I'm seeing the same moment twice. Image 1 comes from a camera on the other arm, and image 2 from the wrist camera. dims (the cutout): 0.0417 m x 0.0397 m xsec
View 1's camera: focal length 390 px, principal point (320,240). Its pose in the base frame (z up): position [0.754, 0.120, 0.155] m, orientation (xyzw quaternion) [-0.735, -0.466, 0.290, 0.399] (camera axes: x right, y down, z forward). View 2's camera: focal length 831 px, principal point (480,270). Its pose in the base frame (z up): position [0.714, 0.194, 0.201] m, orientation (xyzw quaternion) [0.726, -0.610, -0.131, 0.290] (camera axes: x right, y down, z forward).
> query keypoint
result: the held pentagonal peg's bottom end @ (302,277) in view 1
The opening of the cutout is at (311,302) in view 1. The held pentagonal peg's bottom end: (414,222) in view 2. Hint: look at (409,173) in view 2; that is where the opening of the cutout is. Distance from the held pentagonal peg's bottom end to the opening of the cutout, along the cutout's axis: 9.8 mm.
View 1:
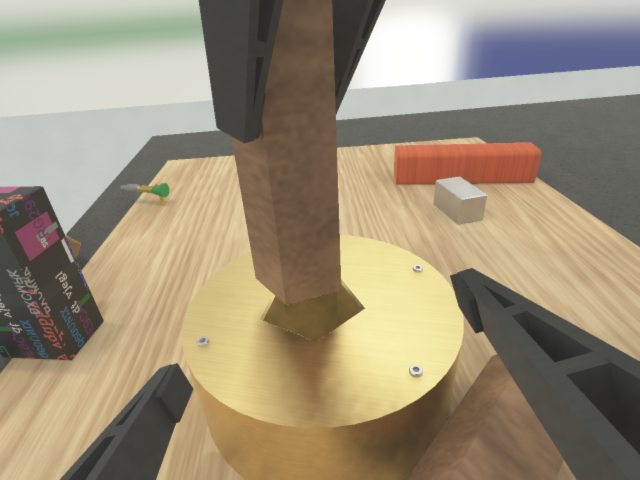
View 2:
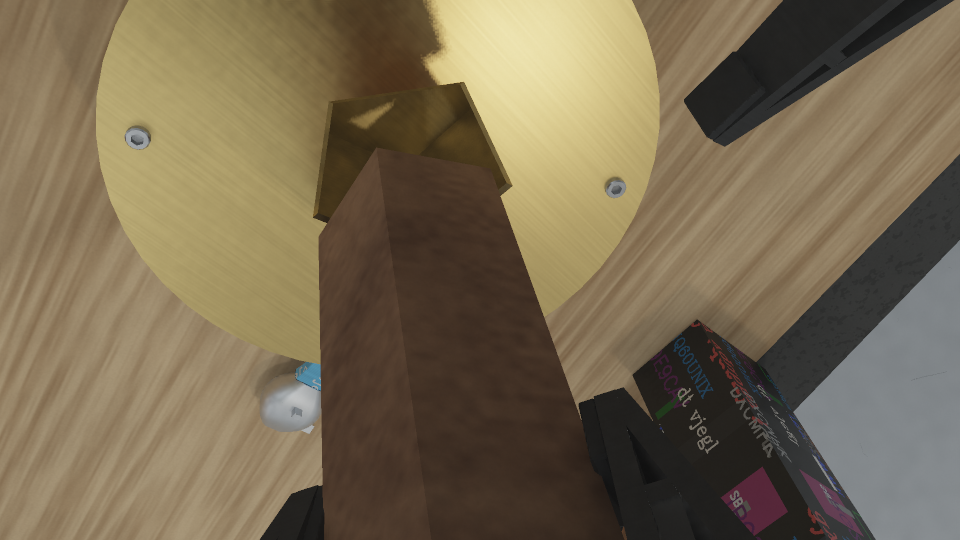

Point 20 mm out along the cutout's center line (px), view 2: (419,223)
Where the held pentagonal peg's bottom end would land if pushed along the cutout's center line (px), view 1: (303,295)
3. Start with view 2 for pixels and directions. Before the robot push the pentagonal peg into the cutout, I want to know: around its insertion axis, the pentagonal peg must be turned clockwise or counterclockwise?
Counterclockwise
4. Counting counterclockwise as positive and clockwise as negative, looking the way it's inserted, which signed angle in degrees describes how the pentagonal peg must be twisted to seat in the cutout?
21°
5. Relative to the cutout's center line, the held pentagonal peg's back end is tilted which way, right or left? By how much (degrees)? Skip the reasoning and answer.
0°
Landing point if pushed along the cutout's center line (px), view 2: (409,198)
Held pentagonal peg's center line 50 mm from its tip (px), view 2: (446,390)
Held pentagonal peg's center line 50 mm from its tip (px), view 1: (291,166)
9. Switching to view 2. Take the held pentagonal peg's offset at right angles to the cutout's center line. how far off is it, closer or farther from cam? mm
farther, 6.3 mm
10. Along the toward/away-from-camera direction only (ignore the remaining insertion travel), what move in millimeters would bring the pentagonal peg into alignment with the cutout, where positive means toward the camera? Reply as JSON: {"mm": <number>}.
{"mm": 6.3}
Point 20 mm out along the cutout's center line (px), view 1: (308,264)
